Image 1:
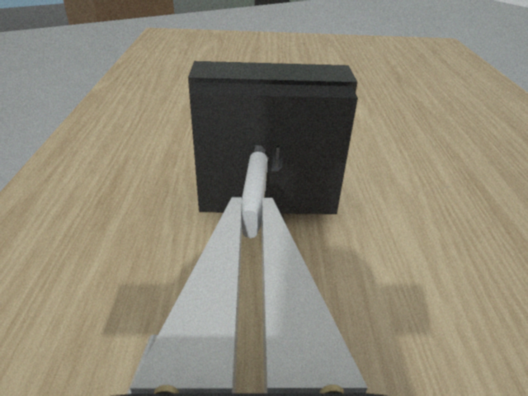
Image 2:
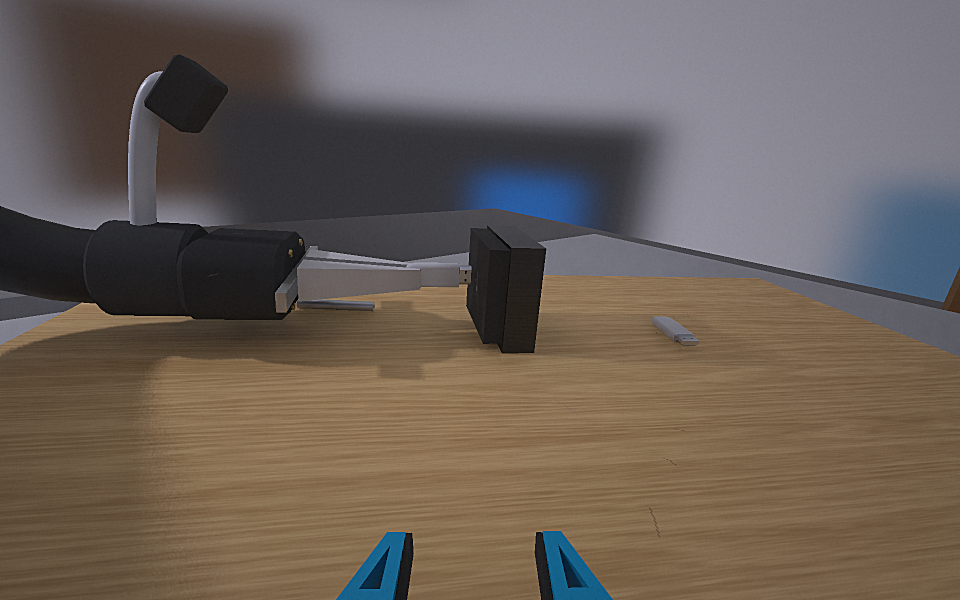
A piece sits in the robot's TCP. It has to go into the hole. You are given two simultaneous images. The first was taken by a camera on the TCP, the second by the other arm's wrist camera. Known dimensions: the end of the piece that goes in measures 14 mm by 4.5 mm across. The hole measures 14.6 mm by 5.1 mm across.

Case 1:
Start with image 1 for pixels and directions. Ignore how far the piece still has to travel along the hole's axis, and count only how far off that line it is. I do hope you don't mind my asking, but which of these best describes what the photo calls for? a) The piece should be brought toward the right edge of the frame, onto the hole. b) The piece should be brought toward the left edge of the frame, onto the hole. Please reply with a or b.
a

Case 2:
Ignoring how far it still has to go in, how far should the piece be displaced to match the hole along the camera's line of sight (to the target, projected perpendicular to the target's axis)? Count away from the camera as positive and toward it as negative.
+2.7 mm

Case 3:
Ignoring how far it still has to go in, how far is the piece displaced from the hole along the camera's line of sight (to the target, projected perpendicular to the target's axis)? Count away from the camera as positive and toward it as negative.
-2.7 mm

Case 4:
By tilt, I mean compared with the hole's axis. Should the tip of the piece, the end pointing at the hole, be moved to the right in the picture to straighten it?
No

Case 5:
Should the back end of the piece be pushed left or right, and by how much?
Right, 5.4°
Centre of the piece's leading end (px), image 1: [260, 158]
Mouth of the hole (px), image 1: [277, 158]
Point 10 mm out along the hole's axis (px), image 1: [278, 169]
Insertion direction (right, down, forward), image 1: [-0.02, -0.60, 0.80]
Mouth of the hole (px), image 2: [477, 281]
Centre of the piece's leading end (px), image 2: [471, 275]
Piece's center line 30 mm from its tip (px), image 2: [430, 274]
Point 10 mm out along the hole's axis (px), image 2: [463, 281]
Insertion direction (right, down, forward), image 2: [0.98, 0.00, 0.20]
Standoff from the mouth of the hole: 3.2 mm
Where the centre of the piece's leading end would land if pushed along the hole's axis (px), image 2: [475, 275]
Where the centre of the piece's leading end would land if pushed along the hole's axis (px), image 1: [260, 154]

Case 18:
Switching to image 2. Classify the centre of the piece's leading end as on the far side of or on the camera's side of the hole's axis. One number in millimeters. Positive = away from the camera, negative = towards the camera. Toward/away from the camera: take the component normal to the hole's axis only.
+7.5

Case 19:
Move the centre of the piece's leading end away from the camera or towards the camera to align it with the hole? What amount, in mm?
Towards, 7.5 mm
